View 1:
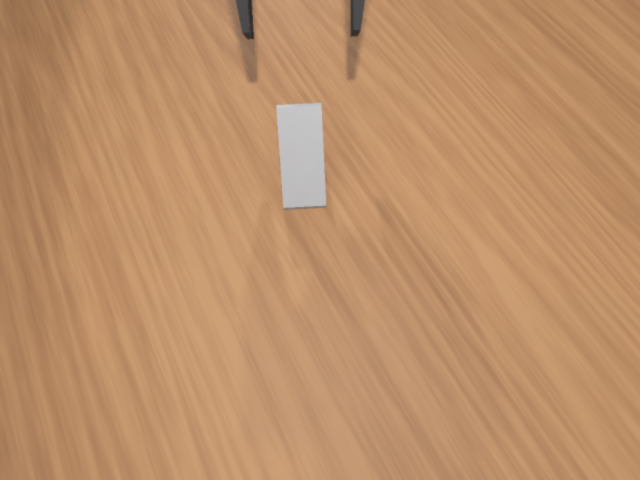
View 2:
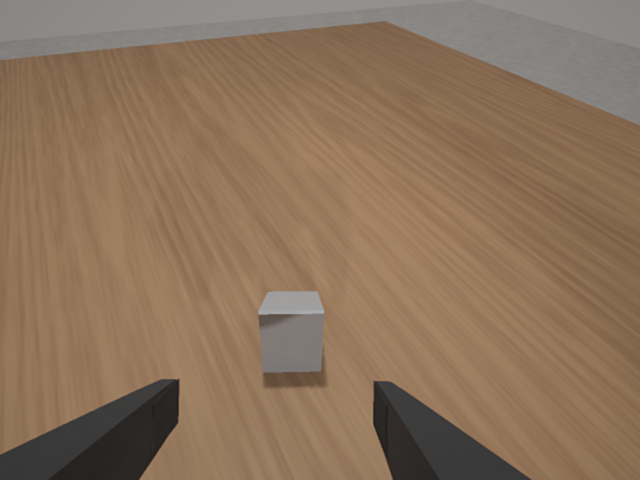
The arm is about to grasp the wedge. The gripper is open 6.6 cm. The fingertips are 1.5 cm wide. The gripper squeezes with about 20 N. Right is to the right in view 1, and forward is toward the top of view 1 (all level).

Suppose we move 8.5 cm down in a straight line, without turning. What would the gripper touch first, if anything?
The table
